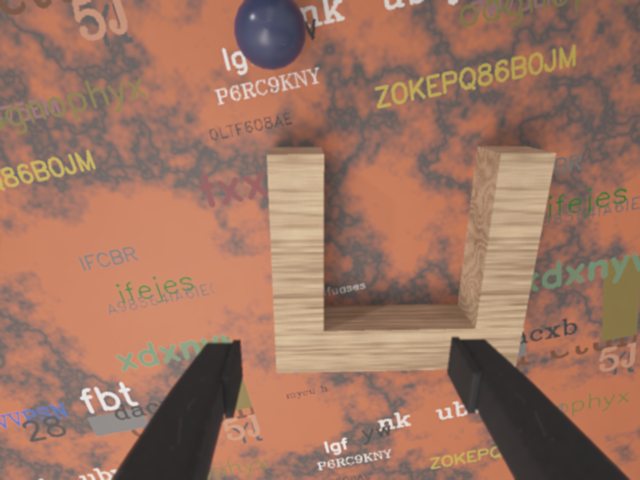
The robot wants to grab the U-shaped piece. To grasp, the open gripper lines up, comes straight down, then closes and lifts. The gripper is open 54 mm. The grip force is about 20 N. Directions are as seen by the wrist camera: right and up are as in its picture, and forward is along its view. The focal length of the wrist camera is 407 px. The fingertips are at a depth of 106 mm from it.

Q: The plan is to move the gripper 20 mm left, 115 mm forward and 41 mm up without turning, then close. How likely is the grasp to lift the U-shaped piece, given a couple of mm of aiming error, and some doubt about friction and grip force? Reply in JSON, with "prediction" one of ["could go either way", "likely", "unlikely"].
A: {"prediction": "could go either way"}
